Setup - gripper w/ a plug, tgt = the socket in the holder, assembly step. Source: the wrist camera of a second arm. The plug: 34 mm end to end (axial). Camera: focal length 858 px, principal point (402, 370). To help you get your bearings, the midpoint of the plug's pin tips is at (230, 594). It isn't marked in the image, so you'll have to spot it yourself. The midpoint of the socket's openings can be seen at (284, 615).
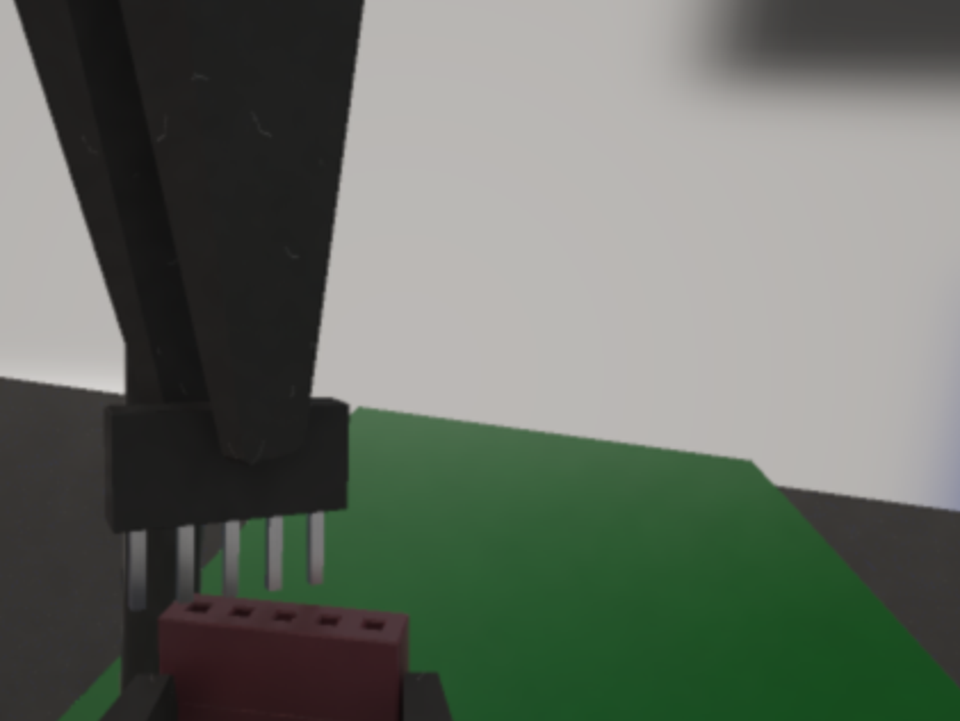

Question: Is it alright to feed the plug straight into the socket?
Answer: Not yet. Swing the plug's back end 4° closer to the camera, pivoting on its leading end. Twist it 37° clockwise, as seen from its back end. Move the plug 9.5 mm right and 3.2 mm closer to the camera. Then push it straight in.

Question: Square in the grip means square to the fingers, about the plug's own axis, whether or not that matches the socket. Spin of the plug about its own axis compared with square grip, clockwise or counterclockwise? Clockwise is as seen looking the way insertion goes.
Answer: Clockwise
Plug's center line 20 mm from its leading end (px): (230, 484)
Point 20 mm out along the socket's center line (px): (283, 507)
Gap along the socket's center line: 3.1 mm
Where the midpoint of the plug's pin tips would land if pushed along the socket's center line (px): (230, 610)
